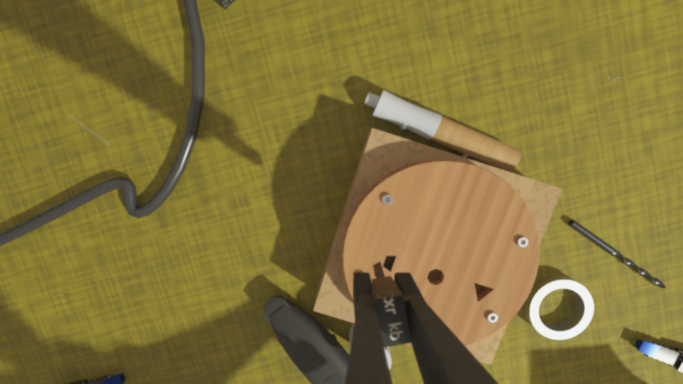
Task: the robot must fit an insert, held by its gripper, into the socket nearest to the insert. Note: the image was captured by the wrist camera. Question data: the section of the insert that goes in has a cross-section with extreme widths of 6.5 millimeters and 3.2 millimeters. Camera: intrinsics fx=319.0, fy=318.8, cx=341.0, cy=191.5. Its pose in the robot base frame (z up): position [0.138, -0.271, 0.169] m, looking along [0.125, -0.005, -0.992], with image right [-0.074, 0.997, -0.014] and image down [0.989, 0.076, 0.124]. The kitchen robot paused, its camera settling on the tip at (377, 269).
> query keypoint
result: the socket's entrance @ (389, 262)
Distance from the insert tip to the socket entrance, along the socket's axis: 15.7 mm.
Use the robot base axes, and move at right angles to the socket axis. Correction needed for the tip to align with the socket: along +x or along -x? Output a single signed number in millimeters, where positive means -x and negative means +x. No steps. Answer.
-2

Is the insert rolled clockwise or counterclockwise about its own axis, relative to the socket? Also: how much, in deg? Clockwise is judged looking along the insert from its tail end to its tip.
28 degrees counterclockwise

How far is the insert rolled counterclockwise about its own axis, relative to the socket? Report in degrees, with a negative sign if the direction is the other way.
28

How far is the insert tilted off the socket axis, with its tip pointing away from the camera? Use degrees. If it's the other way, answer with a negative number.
3

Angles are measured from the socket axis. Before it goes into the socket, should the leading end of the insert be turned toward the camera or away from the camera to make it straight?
toward

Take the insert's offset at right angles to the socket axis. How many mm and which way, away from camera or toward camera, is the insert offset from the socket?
5 mm toward the camera.

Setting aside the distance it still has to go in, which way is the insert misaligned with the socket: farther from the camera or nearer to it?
Nearer

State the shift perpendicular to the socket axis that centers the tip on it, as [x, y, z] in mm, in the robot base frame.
[2.2, 6.9, 0.0]

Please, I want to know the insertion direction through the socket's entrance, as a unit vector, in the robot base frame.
[0.00, 0.00, -1.00]
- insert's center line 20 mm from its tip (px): (382, 288)
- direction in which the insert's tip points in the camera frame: [0.02, -0.08, 1.00]
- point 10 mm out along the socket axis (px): (392, 270)
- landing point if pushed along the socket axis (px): (374, 256)
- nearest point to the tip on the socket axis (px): (394, 276)
